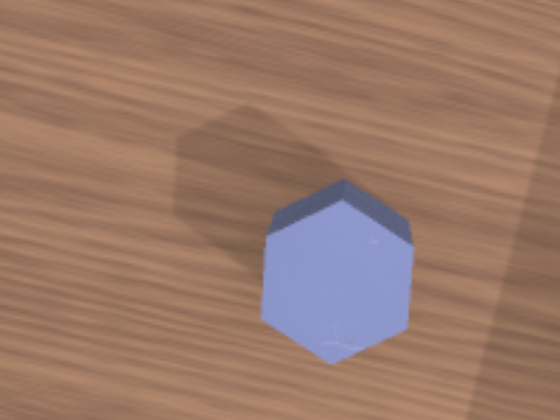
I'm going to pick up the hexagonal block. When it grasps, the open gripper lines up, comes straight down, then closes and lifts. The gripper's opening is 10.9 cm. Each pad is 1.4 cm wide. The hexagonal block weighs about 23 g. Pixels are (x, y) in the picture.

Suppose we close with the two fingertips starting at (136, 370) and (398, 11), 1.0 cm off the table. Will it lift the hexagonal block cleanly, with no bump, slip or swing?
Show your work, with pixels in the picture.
Way in: clear.
The fingers overlap it by 1.6 cm from their tips.
They meet a corner or a slope.
That's too steep for friction to hold.
Answer: No
